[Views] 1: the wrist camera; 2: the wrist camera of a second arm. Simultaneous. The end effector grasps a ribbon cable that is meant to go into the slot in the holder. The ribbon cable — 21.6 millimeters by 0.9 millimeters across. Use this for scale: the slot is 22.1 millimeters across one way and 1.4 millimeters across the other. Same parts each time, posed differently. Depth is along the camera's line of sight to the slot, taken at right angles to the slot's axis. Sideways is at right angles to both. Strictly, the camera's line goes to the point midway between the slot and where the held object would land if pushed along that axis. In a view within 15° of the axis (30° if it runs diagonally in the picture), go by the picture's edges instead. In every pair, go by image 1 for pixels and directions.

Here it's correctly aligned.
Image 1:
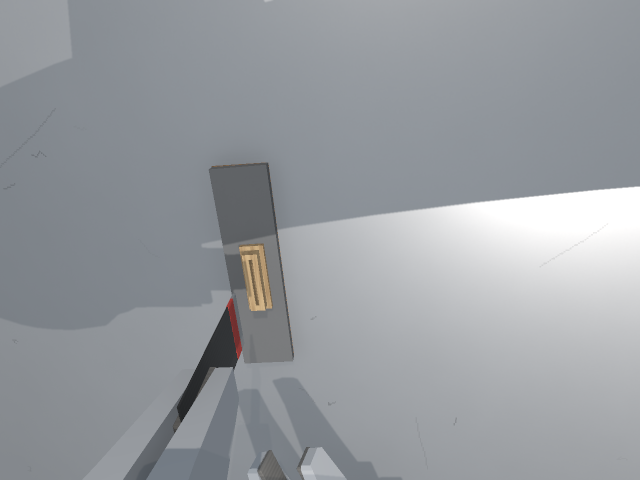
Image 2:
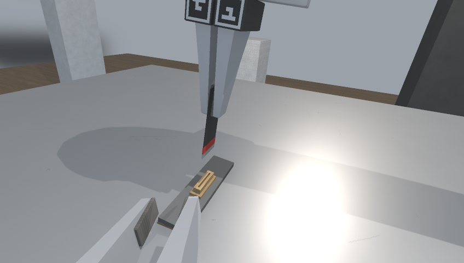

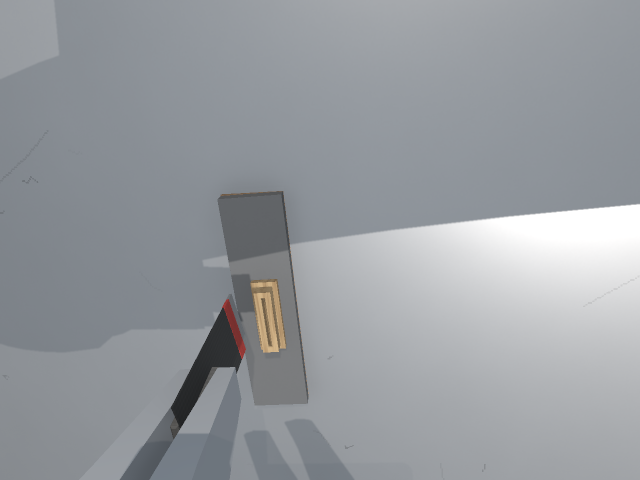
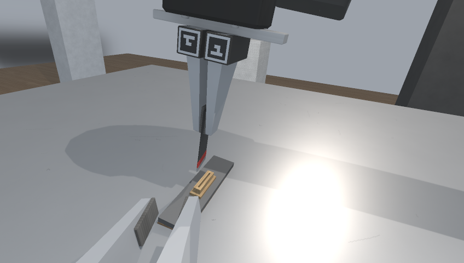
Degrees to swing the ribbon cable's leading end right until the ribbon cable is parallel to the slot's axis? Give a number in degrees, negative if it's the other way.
0.0
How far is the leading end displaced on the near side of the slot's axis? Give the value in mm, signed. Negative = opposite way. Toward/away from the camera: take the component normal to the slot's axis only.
3.2
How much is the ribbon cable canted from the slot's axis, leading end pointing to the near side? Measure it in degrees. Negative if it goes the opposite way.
0.0
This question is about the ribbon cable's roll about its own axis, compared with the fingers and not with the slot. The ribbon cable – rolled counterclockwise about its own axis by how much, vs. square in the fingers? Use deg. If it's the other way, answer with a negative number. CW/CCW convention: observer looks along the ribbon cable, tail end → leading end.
7.9
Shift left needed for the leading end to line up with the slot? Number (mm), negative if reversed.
-10.5
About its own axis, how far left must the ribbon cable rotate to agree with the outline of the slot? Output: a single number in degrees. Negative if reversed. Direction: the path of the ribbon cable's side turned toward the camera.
-7.9
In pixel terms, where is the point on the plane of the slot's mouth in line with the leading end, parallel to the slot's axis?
[243, 308]

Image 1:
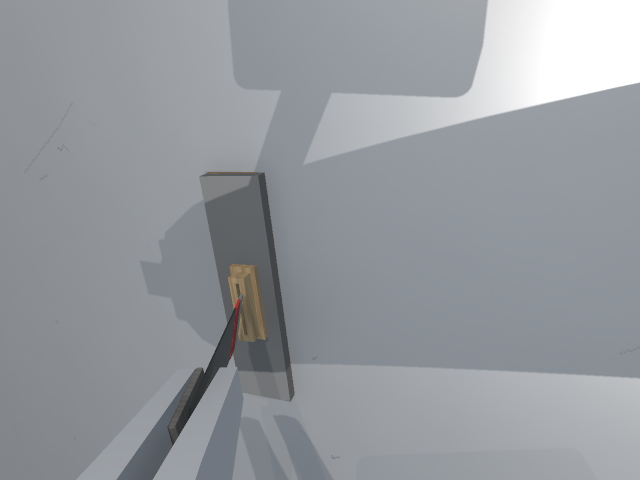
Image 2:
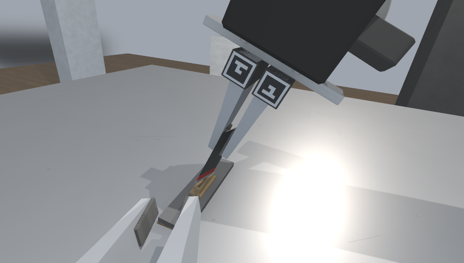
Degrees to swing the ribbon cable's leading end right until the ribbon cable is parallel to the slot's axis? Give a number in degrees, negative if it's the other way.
12.1
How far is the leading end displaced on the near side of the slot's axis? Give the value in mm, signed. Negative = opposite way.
-1.3
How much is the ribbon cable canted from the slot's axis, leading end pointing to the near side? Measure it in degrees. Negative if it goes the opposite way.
-12.5
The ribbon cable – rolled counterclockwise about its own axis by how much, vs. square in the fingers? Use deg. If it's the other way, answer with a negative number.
-15.5
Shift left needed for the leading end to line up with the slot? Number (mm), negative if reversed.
1.6
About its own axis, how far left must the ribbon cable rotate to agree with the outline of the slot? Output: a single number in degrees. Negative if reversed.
15.5
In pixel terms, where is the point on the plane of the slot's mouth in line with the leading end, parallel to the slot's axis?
[242, 315]

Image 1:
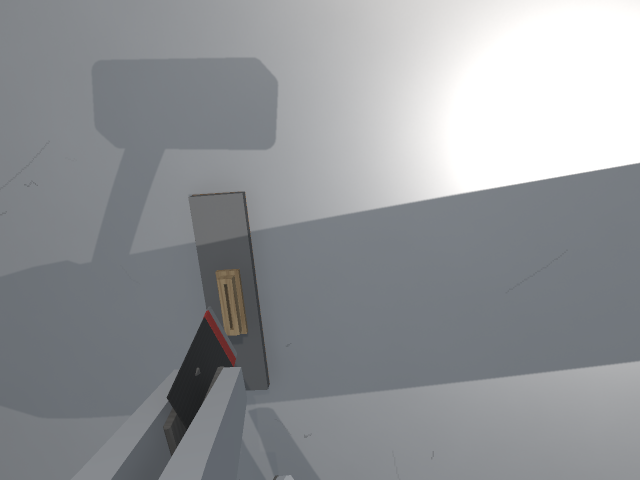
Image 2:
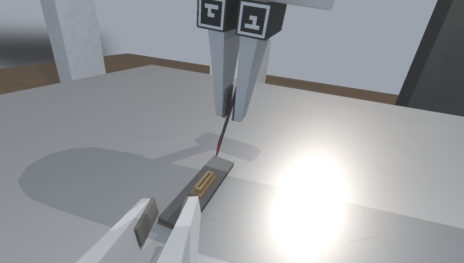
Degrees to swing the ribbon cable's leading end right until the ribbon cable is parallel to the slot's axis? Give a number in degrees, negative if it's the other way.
7.4
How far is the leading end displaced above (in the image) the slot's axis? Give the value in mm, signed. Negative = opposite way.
4.0
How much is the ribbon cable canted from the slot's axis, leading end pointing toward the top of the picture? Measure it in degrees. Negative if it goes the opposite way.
-1.0
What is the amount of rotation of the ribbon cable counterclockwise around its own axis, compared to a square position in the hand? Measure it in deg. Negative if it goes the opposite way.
19.6
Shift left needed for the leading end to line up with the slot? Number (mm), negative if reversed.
6.0
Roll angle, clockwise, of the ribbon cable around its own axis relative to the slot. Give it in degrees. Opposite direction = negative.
-19.6
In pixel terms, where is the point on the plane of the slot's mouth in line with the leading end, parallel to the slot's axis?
[241, 299]

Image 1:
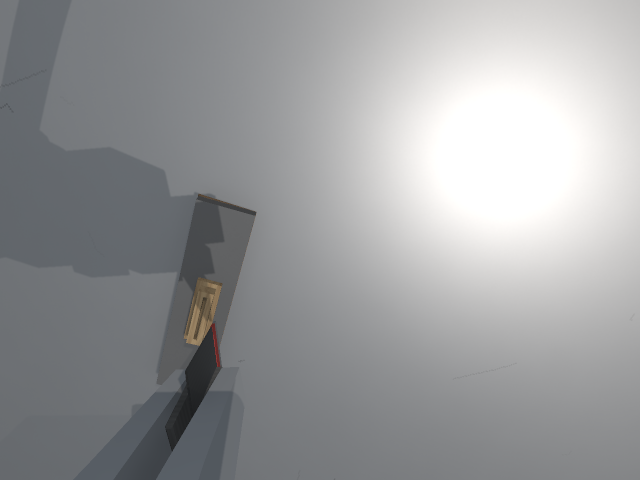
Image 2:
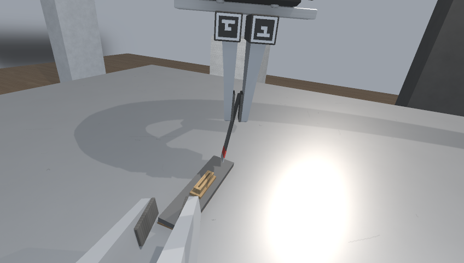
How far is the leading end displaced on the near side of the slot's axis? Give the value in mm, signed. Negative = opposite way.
6.1
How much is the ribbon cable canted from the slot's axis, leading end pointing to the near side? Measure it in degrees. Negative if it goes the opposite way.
-21.8
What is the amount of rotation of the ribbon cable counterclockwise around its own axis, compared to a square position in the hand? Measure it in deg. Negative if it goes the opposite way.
2.9
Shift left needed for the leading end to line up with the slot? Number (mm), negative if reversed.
10.9
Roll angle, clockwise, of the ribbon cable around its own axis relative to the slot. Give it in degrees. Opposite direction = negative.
-22.9
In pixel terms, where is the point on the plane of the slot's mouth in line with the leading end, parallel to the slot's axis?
[228, 315]
